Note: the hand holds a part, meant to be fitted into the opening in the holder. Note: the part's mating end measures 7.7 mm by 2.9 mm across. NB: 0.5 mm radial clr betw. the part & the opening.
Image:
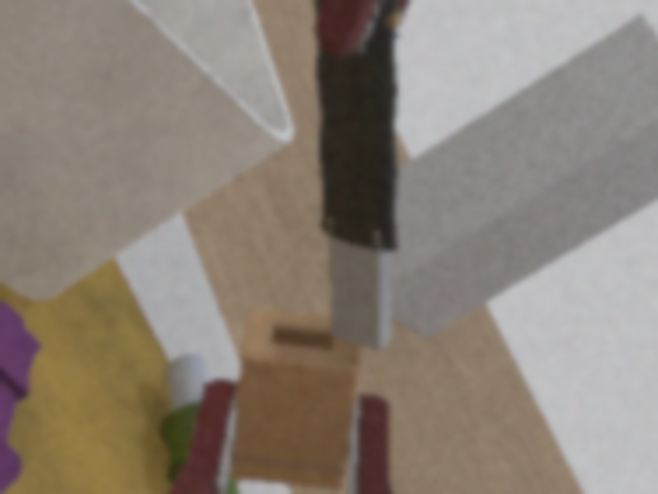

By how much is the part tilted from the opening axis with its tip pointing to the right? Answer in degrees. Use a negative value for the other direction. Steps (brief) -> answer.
Tip at (360, 338)
30 mm back along its center line: (357, 148)
If it were straight, that would be at (387, 150)
The difference has a component of 29.9 px to the left
At about 7.87 px/mm, that's 29.9 / 7.87 = 3.8 mm
Its tail end leans asin(3.8 / 30) = 7° that way, so its tip points to the right
Answer: 7
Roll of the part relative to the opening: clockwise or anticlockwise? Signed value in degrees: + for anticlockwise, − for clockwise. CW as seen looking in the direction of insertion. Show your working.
Across its tip, its midline runs from (337, 330) to (385, 346)
Matched to the opening, that would run from (333, 338) to (388, 338)
So it's rolled about 29° clockwise
Answer: -29
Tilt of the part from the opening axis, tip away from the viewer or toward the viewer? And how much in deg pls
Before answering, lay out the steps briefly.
Tip at (360, 338)
30 mm back along its center line: (357, 148)
If it were straight, that would be at (387, 150)
The difference has a component of 0.2 px away from the viewer
At about 3.74 px/mm, that's 0.2 / 3.74 = 0.1 mm
Its tail end leans asin(0.1 / 30) = 0° that way
Answer: 0 degrees
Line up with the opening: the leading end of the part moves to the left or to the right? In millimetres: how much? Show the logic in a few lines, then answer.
Tip at (360, 338), opening at (303, 336)
Gap along the axis ≈ 0.6 mm
Pushed straight in, it lands at (360, 342)
Its miss has a component of 56.9 px to the right
Scale that way ≈ 7.18 px/mm
Offset = 56.9 / 7.18 = 7.9 mm
Answer: Left, 7.9 mm
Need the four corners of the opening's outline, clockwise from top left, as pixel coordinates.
(273, 324), (335, 331), (334, 348), (271, 341)
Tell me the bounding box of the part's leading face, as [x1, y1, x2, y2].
[331, 325, 390, 352]
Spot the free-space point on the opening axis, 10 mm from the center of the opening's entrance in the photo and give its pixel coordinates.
(310, 277)
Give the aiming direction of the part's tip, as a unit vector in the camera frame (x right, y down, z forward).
[0.01, 0.88, 0.48]
